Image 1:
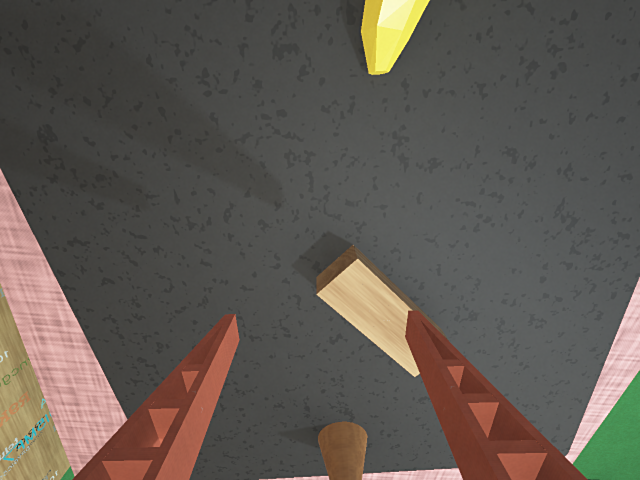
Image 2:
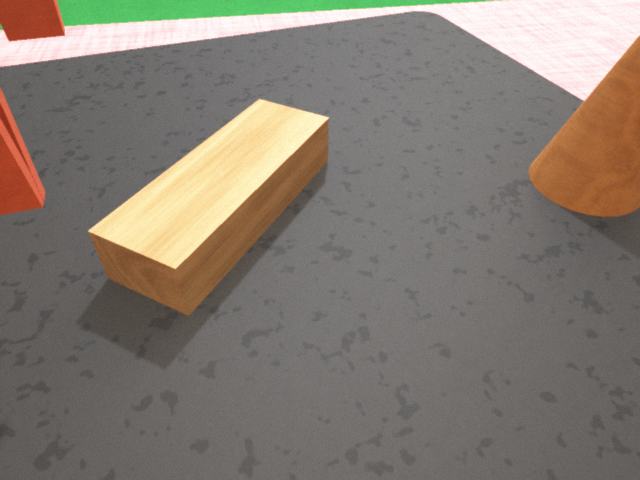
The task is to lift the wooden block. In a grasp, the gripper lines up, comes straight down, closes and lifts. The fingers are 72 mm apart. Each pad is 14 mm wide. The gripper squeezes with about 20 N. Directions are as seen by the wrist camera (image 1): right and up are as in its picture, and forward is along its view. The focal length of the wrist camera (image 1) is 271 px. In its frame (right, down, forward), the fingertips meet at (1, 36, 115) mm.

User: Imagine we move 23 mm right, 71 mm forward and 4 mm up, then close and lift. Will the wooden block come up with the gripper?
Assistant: Yes.

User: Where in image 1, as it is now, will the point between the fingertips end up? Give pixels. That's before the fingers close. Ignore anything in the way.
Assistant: (355, 287)

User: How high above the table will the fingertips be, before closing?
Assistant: 12 mm
